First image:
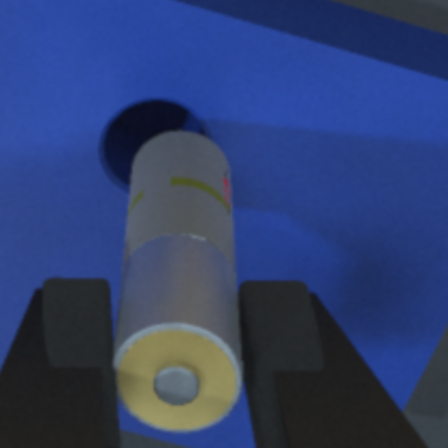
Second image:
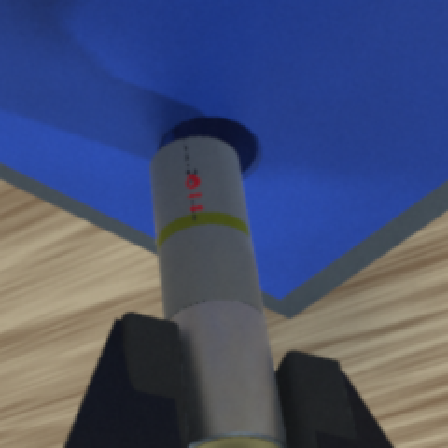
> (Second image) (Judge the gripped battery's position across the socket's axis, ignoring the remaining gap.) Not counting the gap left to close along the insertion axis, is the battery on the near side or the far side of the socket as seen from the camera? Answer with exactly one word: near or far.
near

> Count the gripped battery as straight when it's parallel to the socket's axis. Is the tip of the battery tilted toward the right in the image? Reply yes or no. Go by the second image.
no

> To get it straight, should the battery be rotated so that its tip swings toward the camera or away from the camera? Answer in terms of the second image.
Away from the camera

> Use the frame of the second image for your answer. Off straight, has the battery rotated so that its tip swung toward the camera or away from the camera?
Toward the camera

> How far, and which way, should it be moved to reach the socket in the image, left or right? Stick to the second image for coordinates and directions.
2.6 mm right
